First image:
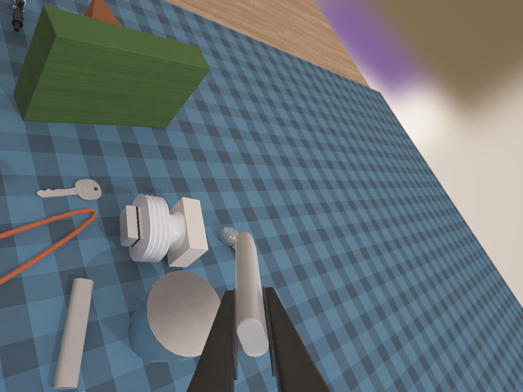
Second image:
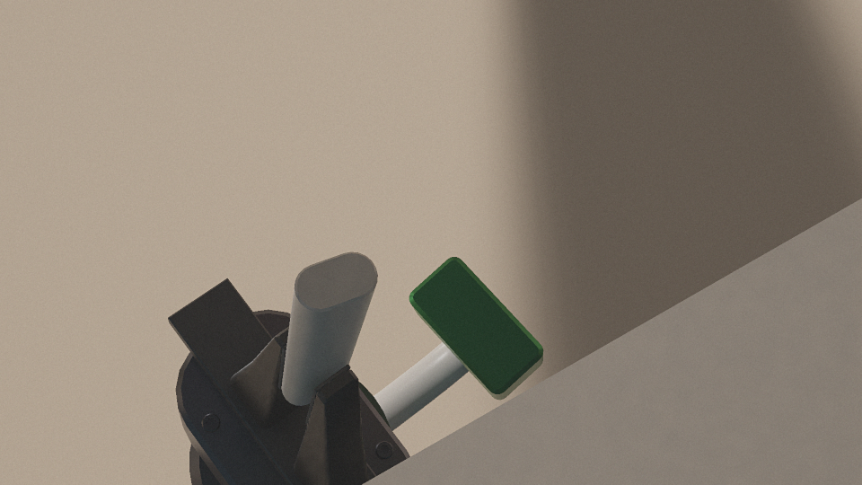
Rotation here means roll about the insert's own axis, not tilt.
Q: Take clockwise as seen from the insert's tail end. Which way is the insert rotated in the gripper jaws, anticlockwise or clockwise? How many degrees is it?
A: 15 deg anticlockwise
